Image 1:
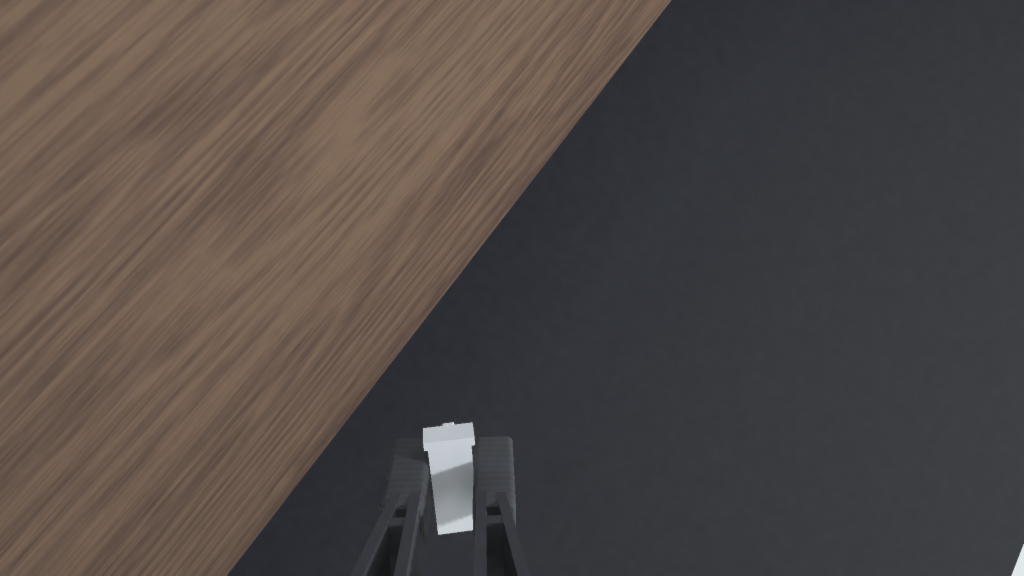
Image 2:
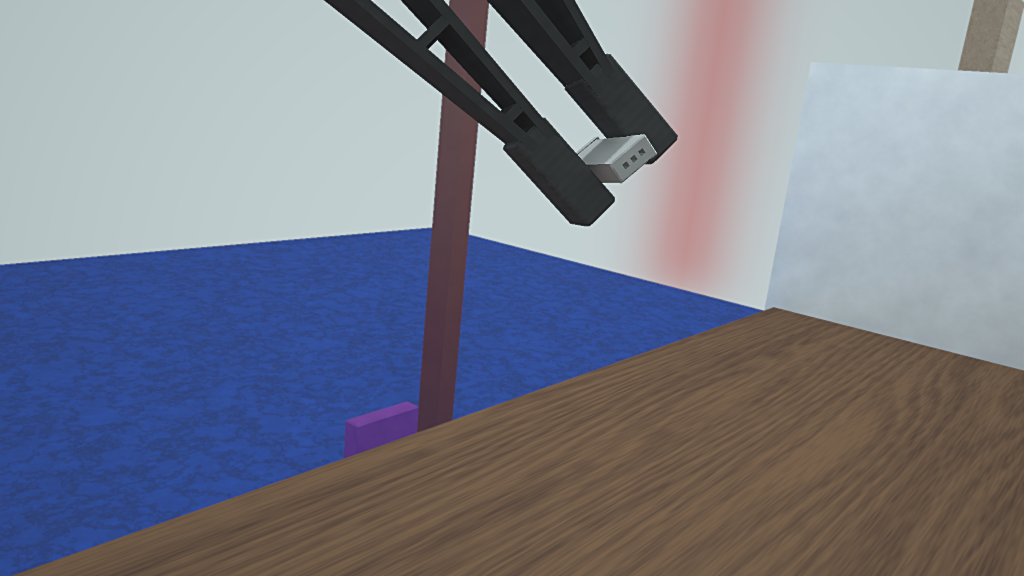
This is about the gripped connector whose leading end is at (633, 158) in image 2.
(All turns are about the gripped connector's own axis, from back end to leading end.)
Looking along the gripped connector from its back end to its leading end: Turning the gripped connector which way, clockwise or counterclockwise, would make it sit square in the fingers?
clockwise
